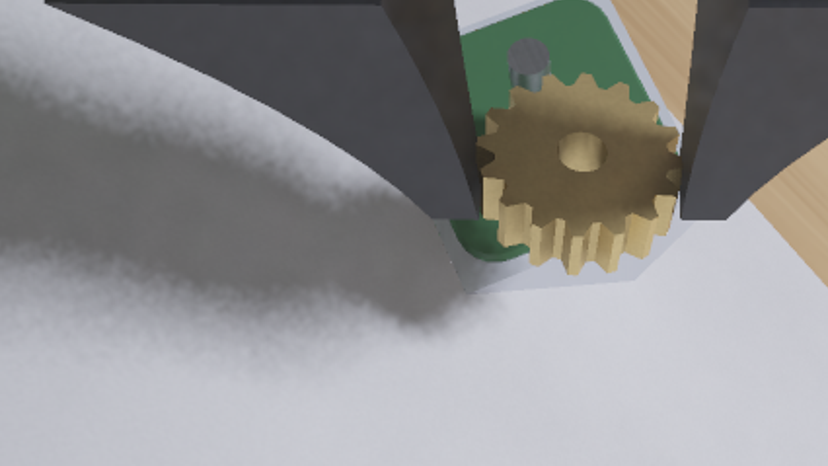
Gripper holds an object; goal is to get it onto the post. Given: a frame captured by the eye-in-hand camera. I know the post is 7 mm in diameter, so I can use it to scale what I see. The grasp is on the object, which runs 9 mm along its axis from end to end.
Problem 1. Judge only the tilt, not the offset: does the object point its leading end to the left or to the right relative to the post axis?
Left
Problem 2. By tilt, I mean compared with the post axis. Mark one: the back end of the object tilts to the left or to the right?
right
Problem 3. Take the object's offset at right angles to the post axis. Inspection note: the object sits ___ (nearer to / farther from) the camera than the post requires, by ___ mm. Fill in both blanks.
Nearer to, 27.6 mm
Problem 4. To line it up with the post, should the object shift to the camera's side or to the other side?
the other side
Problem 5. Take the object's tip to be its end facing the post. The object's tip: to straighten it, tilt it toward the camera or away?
Away, by 11°.
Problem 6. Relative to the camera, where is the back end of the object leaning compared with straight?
Away from the camera
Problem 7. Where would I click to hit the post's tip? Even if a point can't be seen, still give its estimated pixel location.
[528, 56]
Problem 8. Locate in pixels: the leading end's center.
[577, 193]
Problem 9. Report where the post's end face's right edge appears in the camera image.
[549, 55]
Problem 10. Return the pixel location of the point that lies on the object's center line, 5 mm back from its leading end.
[579, 171]
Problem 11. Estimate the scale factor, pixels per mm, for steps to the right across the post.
6.1
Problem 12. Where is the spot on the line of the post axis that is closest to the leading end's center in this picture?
[526, 39]
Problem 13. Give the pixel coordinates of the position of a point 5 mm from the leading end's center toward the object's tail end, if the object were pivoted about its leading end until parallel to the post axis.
[576, 176]
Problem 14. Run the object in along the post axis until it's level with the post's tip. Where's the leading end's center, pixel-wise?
[577, 206]
